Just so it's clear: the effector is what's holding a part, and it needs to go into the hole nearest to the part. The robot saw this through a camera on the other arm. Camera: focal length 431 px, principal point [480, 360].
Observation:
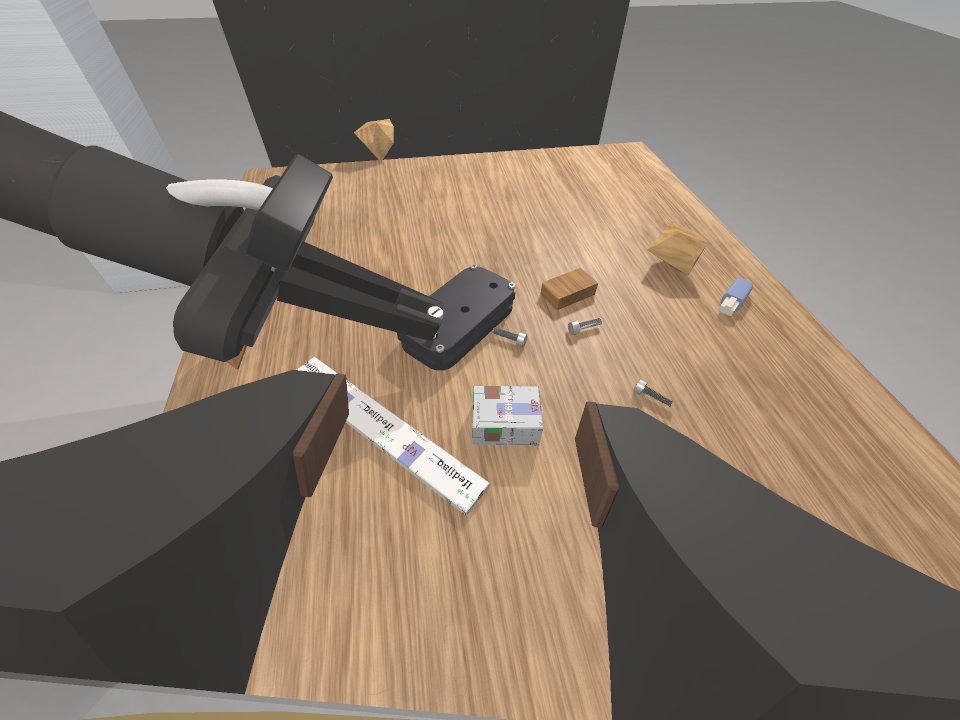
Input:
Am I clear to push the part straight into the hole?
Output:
Not yet. Swing the part's rear end 8.9° left and 6.3° away from the camera, pivoting on its bottom. Move the part 1.1 mm right and 2.6 mm away from the camera. Then push it straight in.
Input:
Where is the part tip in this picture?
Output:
[431, 336]
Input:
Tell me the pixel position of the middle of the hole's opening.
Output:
[433, 336]
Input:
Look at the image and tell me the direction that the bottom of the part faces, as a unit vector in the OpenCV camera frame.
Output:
[-0.18, 0.57, 0.80]
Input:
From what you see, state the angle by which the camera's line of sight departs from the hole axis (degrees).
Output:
43.8°
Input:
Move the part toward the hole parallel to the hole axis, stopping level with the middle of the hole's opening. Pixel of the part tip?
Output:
[432, 338]
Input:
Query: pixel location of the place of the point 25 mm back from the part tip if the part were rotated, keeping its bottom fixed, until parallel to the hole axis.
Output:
[429, 311]
